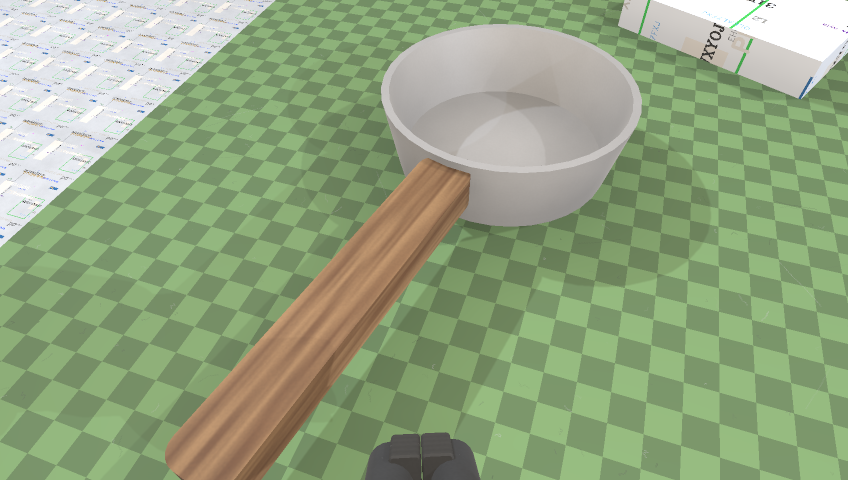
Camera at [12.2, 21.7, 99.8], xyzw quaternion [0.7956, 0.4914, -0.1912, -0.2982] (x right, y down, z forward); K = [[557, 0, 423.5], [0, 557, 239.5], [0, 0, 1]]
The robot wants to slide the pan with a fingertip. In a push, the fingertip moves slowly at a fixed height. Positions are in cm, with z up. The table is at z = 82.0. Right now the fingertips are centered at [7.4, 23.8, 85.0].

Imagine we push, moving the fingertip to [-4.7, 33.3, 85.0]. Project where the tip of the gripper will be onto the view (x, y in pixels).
[494, 115]

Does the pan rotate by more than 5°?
No.
